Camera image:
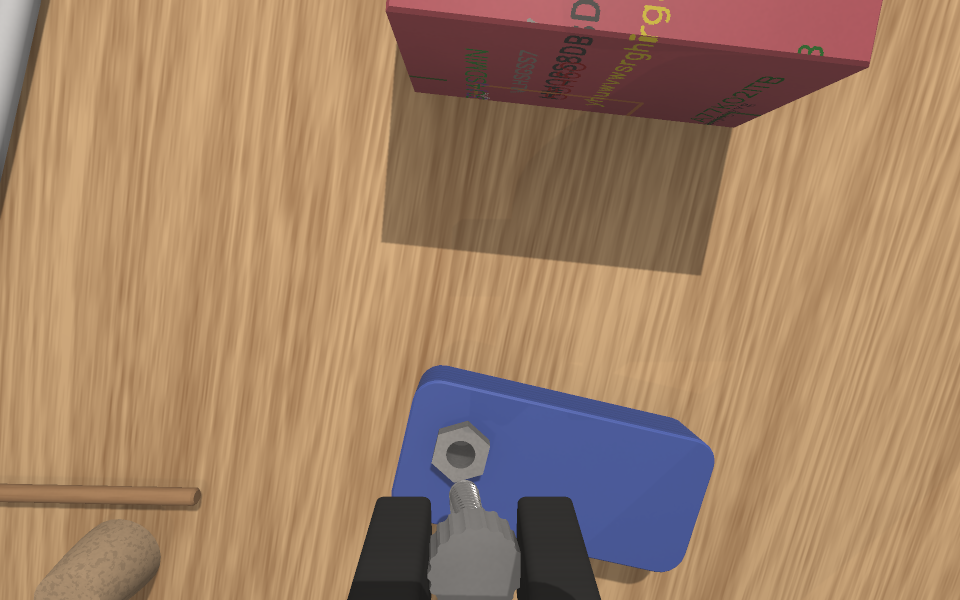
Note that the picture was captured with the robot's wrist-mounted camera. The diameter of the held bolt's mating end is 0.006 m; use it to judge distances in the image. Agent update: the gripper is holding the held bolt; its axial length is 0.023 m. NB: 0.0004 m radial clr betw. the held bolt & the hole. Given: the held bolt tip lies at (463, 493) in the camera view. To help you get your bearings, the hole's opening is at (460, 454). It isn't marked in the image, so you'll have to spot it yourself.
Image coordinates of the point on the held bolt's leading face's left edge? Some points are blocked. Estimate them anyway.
(449, 493)
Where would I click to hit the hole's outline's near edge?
(461, 440)
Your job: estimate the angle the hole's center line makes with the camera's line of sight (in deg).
26°
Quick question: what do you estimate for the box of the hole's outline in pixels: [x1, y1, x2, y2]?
[446, 440, 475, 468]
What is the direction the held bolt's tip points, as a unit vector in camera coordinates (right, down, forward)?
[-0.10, -0.11, 0.99]
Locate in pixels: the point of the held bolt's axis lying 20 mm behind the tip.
(474, 560)
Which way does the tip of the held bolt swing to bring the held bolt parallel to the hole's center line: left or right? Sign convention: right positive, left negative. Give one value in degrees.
+5
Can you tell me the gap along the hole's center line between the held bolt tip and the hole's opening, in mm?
15 mm
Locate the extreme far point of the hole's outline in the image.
(460, 468)
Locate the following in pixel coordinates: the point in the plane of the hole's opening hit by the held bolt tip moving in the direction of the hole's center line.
(464, 457)
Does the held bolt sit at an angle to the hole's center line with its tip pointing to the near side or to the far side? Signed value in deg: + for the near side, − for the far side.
-1
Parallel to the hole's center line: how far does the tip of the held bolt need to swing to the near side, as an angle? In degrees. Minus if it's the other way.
+1
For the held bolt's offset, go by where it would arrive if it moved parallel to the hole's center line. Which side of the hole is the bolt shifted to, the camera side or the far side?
The far side, 1 mm.
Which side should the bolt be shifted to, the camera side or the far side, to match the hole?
The camera side, 1 mm.
